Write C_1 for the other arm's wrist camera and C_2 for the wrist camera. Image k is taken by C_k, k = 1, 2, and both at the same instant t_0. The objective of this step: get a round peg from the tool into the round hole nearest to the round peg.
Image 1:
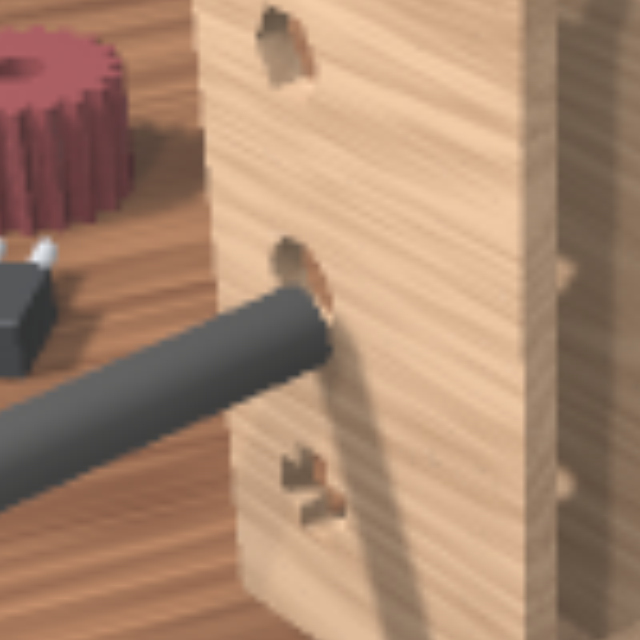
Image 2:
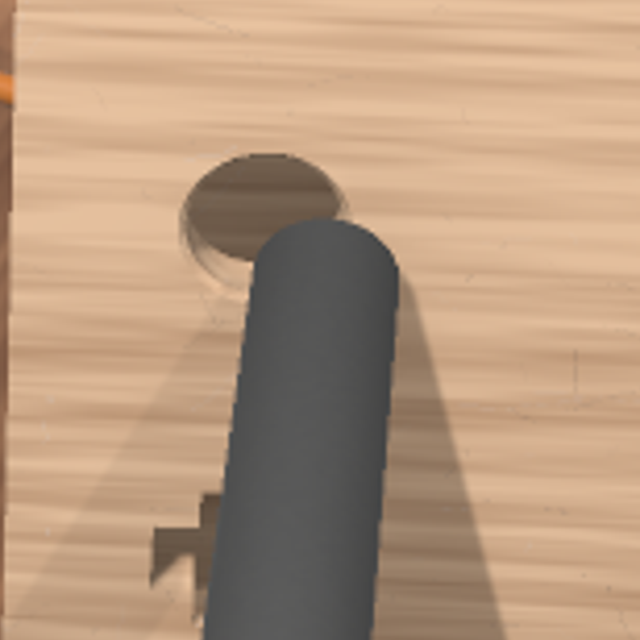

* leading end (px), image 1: (307, 324)
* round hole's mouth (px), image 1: (300, 287)
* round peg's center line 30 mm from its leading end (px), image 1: (50, 439)
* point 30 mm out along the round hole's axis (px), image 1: (56, 388)
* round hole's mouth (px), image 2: (264, 230)
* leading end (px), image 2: (325, 279)
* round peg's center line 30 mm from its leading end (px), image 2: (289, 615)
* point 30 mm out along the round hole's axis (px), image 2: (277, 524)
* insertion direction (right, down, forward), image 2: [0.03, -0.65, 0.76]
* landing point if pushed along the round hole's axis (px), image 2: (324, 260)
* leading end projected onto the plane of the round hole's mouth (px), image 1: (324, 317)
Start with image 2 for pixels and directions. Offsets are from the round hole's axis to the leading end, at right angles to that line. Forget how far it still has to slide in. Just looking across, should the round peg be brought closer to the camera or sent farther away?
closer
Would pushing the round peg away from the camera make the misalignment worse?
Yes
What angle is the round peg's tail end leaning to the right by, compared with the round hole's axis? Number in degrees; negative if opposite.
-6
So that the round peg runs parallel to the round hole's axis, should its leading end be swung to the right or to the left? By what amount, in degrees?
left, 6 degrees
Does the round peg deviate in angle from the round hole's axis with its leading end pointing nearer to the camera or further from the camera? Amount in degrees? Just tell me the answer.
nearer, 4 degrees
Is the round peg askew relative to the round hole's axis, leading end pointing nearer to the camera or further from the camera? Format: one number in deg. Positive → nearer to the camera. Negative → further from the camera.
4
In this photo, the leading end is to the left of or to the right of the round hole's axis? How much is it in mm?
right, 3.5 mm
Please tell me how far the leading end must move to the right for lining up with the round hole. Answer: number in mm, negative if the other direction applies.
-3.5
